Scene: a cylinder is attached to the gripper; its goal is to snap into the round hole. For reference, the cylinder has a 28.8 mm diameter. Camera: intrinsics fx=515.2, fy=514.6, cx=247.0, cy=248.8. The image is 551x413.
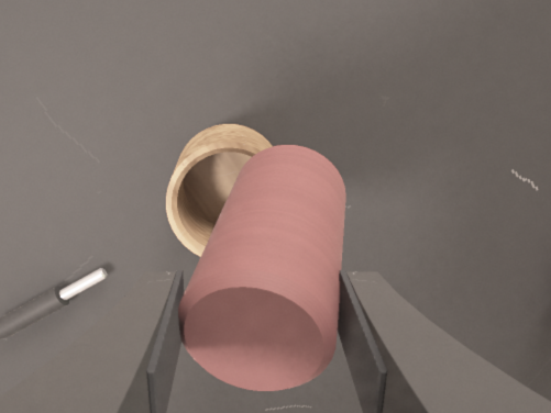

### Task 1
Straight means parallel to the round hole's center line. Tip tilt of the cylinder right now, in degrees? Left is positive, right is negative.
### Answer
-15°
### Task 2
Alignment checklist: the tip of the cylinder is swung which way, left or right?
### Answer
right
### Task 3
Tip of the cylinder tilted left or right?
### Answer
Right
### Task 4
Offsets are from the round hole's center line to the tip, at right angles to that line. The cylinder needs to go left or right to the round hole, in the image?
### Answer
Left
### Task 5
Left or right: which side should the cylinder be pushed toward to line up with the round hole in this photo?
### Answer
left
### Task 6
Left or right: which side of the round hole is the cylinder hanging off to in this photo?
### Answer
right
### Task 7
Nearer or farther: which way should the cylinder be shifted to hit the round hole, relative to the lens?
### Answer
Farther
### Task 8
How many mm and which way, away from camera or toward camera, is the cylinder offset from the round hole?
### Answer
2.1 mm toward the camera.
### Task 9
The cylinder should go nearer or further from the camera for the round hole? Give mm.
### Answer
Further, 2.1 mm.
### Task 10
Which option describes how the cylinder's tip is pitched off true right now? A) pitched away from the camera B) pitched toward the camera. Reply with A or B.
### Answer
B
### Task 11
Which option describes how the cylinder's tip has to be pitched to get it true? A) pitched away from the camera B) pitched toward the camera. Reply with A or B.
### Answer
A
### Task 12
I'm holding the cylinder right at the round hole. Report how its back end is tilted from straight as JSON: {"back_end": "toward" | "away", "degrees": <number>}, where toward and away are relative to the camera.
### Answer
{"back_end": "away", "degrees": 10}
